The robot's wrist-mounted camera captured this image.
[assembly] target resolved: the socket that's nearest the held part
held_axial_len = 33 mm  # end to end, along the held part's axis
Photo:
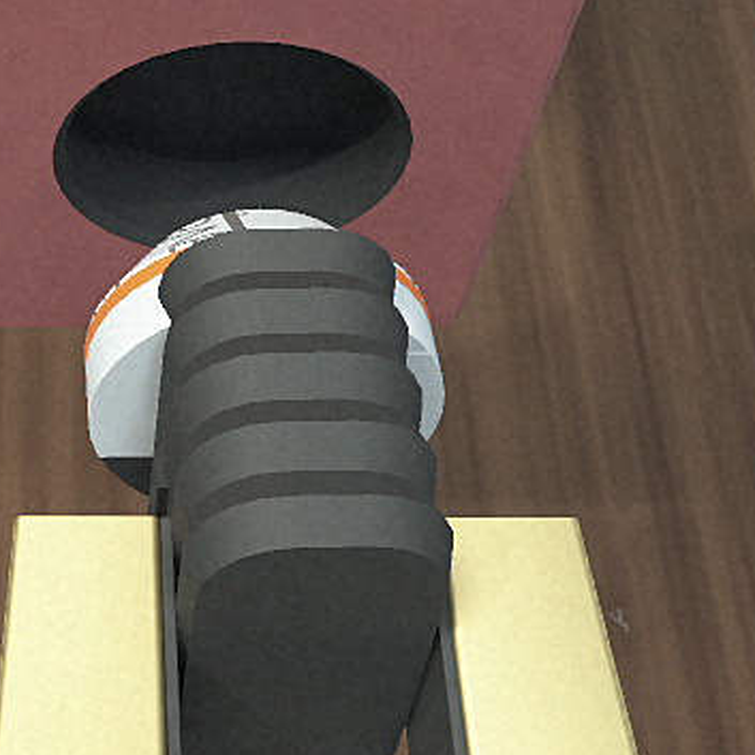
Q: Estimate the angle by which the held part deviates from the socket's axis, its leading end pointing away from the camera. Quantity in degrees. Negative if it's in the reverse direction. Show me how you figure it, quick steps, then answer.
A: If it were straight, the held part would be seen about 58° from end-on
It's seen about 50° from end-on
Its back end leans 58 - 50 = 8° towards the camera, so its leading end points away from the camera
=> 8

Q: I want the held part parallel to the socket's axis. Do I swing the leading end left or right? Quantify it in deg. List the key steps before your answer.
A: Leading end at [248, 287]
30 mm back along its center line: [296, 635]
If it were straight, that would be at [282, 664]
The difference has a component of 16.3 px right
At about 14.93 px/mm, that's 16.3 / 14.93 = 1.1 mm
Its back end leans asin(1.1 / 30) = 2° that way, so its leading end points left
=> Right, 2 degrees

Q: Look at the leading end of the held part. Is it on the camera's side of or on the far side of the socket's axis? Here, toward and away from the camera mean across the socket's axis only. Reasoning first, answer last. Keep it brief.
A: Leading end at [248, 287], socket at [231, 156]
Gap along the axis ≈ 9.3 mm
Pushed straight in, it lands at [239, 190]
Its miss has a component of 34.3 px away from the camera
Scale that way ≈ 7.14 px/mm
Offset = 34.3 / 7.14 = 4.8 mm
=> Far side
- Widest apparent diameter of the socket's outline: 334 px
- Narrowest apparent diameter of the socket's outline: 197 px
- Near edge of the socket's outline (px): [222, 51]
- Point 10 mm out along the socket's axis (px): [241, 262]
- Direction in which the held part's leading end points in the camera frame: [-0.04, -0.68, 0.73]
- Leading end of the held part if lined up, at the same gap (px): [240, 255]
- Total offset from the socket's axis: 4.8 mm
